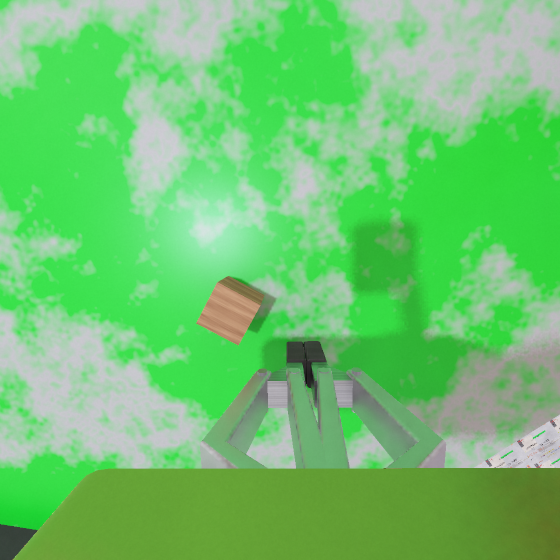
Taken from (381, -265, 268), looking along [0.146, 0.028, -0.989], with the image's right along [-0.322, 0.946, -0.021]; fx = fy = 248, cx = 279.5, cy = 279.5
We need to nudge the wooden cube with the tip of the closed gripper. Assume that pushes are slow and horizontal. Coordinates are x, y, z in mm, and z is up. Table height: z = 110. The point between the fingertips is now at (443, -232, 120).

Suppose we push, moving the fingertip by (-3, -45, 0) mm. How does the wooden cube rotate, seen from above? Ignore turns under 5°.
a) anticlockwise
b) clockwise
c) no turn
b

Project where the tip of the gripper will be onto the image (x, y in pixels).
(237, 326)

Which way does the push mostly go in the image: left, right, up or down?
left

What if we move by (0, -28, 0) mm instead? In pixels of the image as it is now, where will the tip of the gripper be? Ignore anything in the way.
(261, 339)

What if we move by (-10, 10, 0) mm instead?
(323, 344)

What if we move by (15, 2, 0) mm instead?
(298, 375)

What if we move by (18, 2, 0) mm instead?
(296, 379)

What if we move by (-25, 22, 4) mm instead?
(351, 331)
